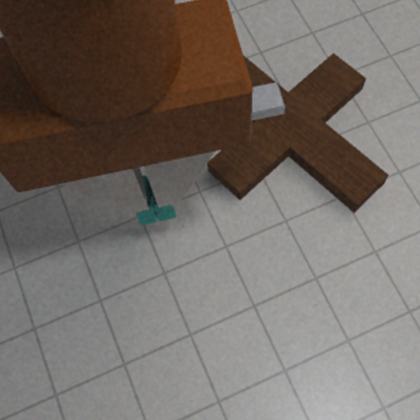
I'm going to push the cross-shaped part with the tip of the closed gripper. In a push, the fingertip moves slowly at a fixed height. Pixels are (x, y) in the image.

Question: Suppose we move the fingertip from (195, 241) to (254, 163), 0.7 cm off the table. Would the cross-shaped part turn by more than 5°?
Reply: No.
